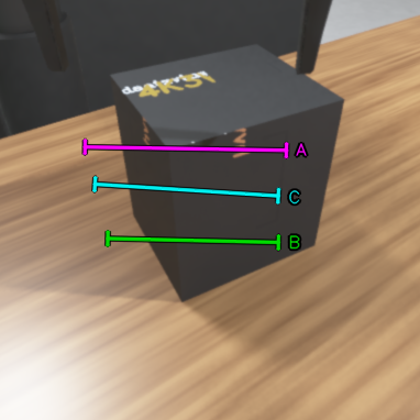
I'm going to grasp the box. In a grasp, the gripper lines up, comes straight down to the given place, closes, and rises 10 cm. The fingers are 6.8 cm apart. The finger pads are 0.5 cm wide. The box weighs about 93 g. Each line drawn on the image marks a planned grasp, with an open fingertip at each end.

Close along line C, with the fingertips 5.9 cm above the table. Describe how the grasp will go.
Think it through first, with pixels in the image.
Open fingertips: (94, 184) and (278, 195)
Way in: clear.
The fingers overlap it by 2.2 cm from their tips.
They meet a corner or a slope.
That's too steep for friction to hold.
Answer: It slips out as the fingers close.
